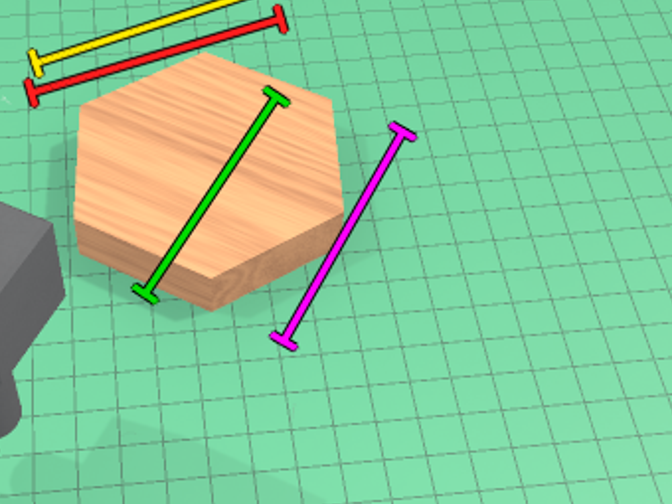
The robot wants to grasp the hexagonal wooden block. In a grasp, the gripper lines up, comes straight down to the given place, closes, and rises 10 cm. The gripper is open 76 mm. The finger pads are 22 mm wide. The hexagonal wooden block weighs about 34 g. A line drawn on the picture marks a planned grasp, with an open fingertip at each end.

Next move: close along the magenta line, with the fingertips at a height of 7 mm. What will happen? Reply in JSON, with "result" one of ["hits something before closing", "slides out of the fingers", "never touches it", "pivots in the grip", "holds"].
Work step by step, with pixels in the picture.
Open fingertips: [283, 341] and [402, 131]
Way in: clear.
The fingers overlap it by 8 mm from their tips.
They meet a corner or a slope.
That's too steep for friction to hold.
Answer: {"result": "slides out of the fingers"}
